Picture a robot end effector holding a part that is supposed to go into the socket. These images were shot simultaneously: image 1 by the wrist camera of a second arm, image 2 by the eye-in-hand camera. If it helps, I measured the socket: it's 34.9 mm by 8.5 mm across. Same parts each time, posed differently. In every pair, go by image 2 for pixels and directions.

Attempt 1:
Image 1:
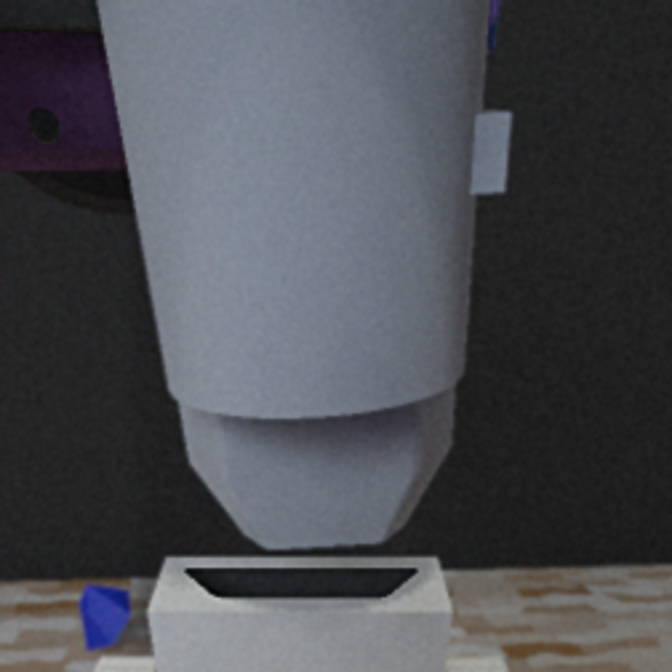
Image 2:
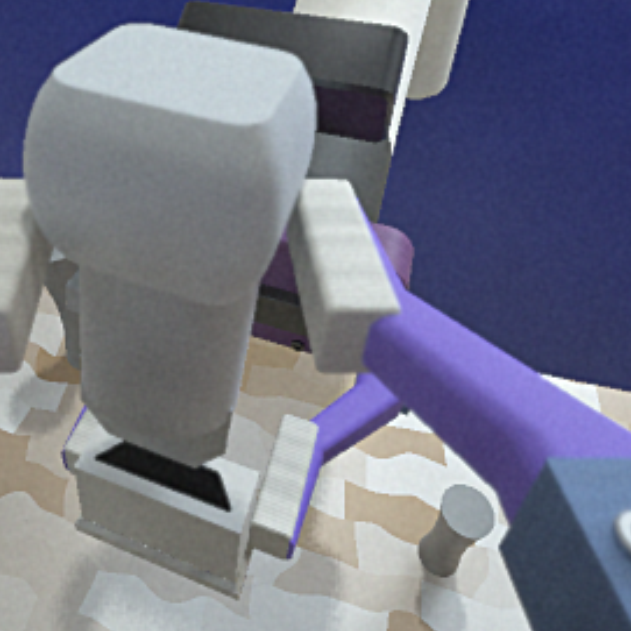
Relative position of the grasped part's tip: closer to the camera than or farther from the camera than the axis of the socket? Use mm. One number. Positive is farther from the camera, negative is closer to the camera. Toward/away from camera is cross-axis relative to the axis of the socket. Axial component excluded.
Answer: 2.4
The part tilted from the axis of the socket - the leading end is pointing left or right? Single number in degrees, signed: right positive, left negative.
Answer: -4.1
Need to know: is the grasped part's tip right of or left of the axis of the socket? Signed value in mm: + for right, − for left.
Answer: -2.6
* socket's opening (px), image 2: (166, 469)

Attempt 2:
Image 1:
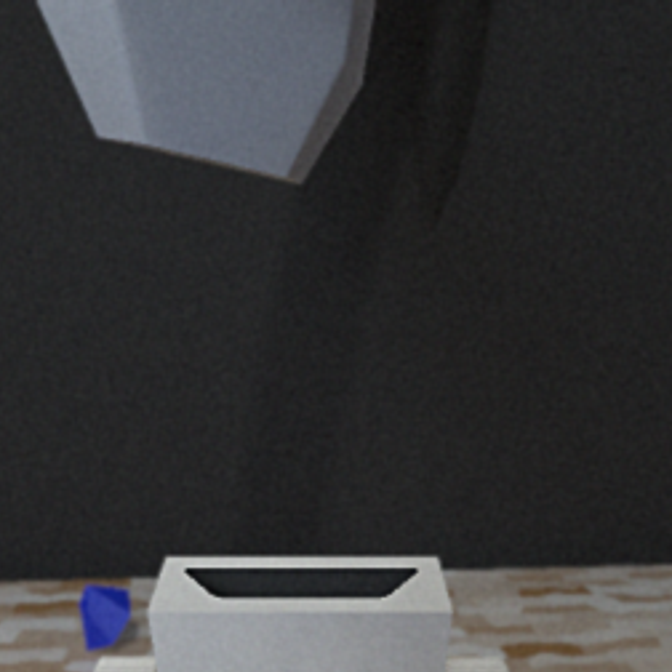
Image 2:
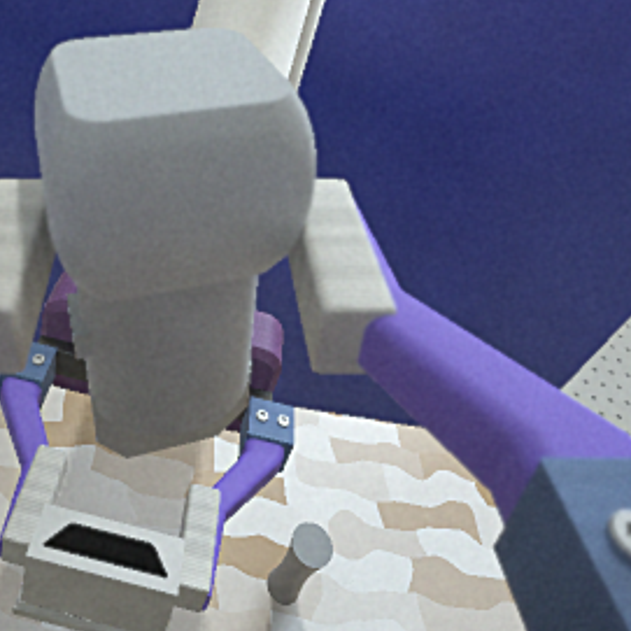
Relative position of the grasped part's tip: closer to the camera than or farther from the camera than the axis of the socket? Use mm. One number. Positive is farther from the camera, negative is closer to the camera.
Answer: -1.0
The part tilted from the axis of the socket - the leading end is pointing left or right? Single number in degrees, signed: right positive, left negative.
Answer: 9.6
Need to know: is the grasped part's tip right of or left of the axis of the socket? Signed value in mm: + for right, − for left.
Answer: 8.7
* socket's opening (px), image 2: (108, 547)
